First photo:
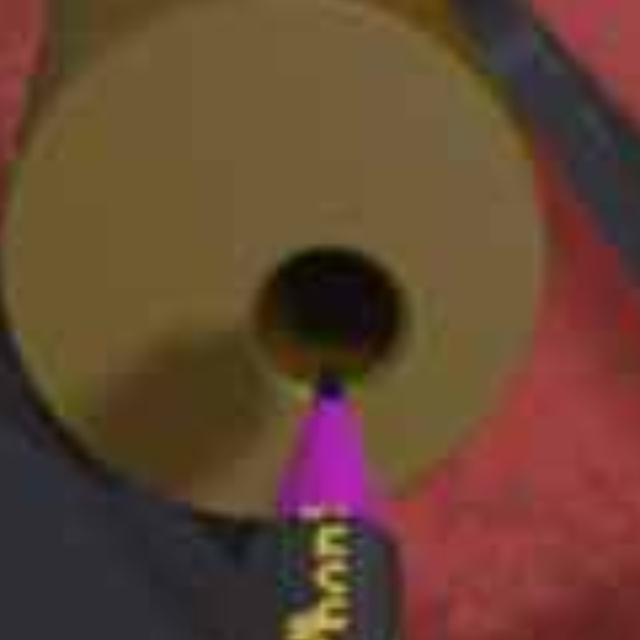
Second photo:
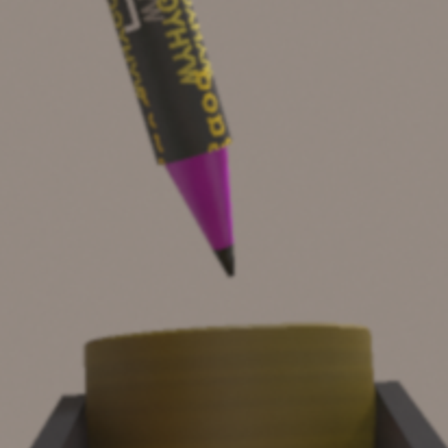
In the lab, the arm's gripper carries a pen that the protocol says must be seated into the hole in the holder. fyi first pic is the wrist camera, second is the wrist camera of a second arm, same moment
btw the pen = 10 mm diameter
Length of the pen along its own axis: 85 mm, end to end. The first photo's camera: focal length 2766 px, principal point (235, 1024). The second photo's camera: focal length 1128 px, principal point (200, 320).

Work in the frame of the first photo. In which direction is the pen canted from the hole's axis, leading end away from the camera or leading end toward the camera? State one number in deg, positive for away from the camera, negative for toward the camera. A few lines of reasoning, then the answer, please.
Leading end at (329, 370)
20 mm back along its center line: (324, 600)
If it were straight, that would be at (332, 503)
The difference has a component of 107.9 px away from the camera
At about 14.14 px/mm, that's 107.9 / 14.14 = 7.6 mm
Its back end leans asin(7.6 / 20) = 22° that way, so its leading end points toward the camera
Answer: -22

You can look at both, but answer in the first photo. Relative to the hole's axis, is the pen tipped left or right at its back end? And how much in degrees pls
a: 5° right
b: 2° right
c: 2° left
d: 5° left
c
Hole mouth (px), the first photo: (326, 324)
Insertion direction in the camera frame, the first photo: [0.02, -0.61, 0.80]
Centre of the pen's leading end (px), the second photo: (231, 276)
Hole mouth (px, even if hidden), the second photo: (234, 333)
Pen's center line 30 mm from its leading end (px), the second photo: (163, 48)
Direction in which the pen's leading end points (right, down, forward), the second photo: [0.29, 0.93, 0.22]
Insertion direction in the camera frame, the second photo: [0.05, 0.99, -0.09]
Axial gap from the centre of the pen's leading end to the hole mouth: 7.4 mm
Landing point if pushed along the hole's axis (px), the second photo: (234, 333)
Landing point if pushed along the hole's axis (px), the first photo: (328, 326)

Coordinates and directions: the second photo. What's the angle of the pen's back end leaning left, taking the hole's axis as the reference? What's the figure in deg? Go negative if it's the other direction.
+13

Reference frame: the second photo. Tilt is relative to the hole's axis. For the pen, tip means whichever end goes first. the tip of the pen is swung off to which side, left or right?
right
